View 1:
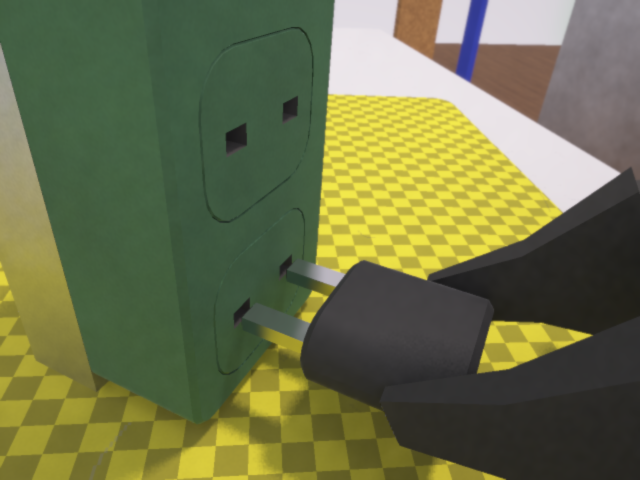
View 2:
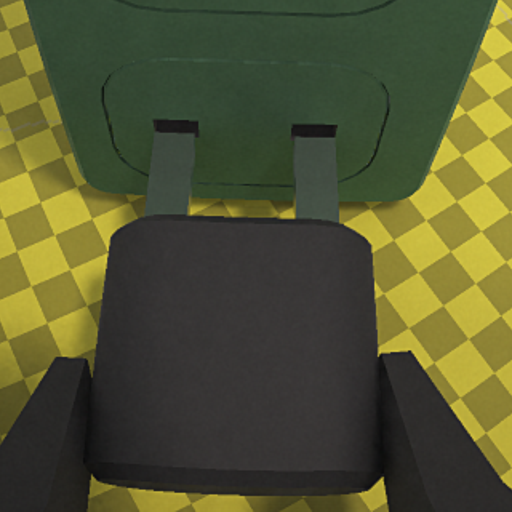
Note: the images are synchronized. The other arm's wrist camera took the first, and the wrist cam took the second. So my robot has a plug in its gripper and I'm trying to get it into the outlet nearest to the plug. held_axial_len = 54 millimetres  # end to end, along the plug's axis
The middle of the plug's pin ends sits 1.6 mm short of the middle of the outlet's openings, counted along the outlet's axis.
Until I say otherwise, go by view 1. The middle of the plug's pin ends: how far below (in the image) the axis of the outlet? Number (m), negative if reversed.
0.0001

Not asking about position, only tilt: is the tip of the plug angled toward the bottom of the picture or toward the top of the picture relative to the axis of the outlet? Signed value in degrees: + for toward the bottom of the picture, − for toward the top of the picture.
0

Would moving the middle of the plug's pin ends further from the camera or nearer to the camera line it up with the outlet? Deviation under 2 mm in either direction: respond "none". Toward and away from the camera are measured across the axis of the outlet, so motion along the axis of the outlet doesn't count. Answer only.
none

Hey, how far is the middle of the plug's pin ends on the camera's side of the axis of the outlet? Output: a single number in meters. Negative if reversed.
-0.0001
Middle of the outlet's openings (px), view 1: (265, 288)
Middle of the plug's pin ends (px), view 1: (270, 290)
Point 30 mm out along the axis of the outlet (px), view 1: (372, 327)
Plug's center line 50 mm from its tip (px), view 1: (460, 360)
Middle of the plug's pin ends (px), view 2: (244, 139)
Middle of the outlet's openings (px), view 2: (244, 131)
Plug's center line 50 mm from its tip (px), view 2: (233, 463)
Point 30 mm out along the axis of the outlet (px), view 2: (238, 309)
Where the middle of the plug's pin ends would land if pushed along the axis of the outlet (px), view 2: (244, 131)
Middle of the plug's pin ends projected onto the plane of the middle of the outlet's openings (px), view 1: (265, 288)
